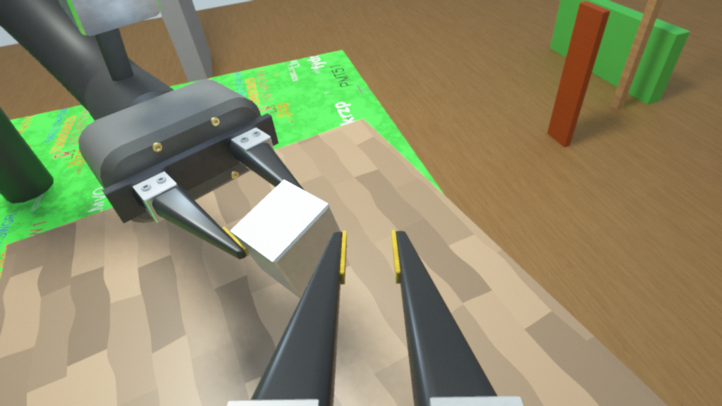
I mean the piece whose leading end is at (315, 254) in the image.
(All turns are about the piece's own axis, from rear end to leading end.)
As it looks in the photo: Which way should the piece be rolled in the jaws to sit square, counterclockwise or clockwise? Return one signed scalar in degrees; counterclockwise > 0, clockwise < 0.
-12.1
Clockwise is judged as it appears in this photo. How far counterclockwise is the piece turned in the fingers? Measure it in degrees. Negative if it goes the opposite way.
12.1
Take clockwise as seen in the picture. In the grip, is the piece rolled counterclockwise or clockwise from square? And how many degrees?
12.1° counterclockwise
